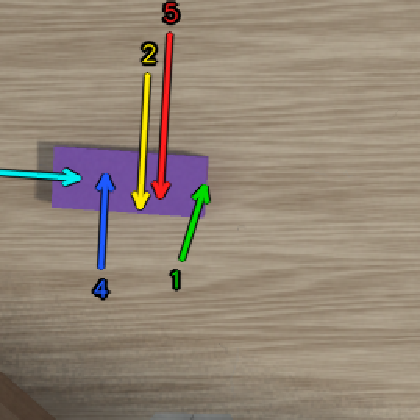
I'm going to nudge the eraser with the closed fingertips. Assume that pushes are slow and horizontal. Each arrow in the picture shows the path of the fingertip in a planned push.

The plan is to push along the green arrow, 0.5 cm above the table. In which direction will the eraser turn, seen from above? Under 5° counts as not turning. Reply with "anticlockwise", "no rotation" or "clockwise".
anticlockwise

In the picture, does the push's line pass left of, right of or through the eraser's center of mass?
Right of it

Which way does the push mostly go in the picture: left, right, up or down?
up

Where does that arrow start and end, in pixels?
From [181, 259] to [204, 187]
